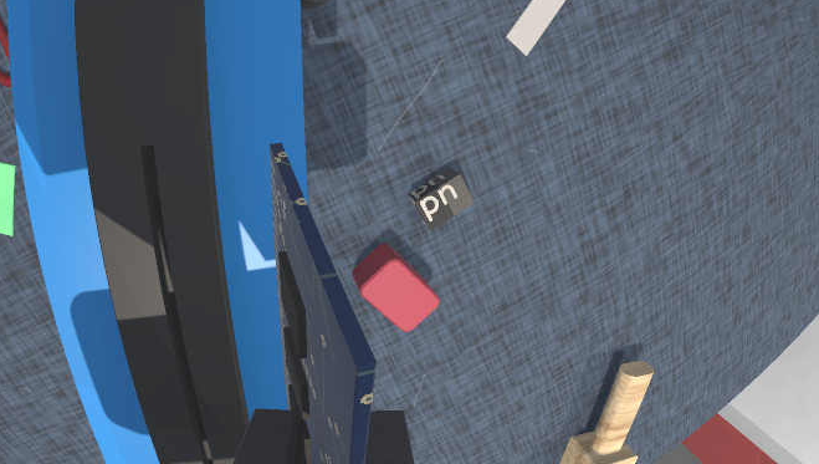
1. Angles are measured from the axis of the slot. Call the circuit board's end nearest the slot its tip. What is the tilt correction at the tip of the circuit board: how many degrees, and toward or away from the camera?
15° away from the camera

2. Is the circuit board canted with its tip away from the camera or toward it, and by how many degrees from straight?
Tip toward the camera, 15°

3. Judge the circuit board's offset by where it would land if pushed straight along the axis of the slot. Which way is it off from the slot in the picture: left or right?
Right

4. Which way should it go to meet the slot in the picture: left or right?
Left

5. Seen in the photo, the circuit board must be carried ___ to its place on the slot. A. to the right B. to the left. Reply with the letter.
B

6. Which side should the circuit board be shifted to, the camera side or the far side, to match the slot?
The far side, 12.5 mm.

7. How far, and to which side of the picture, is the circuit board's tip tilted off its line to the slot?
10° to the left

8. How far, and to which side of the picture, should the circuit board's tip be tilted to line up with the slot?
10° to the right

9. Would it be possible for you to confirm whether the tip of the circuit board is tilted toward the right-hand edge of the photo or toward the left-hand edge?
It is tilted toward the left-hand edge.
